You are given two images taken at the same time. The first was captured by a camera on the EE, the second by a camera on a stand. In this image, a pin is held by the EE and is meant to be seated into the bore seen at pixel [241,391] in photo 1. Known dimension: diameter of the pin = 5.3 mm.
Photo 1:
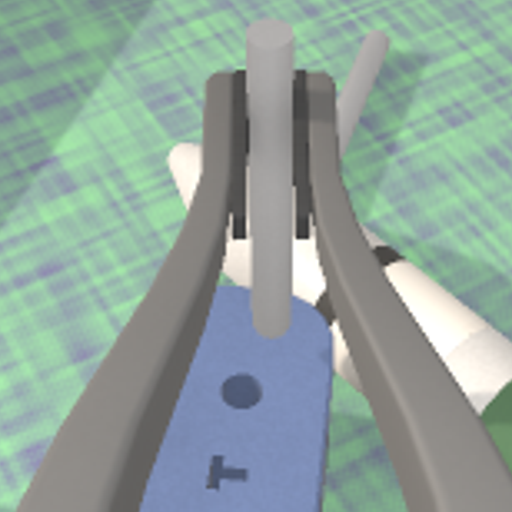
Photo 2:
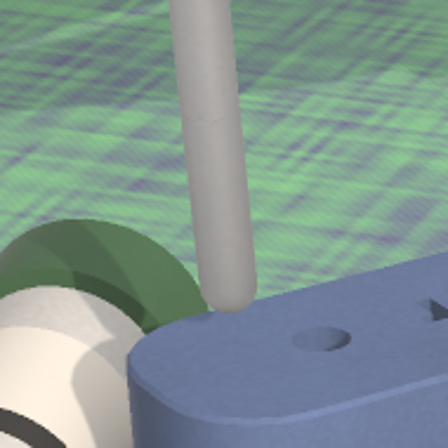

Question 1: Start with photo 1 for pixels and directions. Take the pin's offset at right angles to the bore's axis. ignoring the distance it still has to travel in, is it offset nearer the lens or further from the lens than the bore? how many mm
further from the lens, 7.1 mm
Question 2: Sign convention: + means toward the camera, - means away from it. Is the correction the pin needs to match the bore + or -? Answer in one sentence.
The correction is +.
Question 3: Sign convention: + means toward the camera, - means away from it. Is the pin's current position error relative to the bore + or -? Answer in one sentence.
The error is -.
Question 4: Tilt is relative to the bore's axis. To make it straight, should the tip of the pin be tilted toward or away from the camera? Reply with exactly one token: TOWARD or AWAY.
AWAY
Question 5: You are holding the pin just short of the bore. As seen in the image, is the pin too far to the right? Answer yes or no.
Yes
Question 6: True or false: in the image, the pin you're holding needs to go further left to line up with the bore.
True
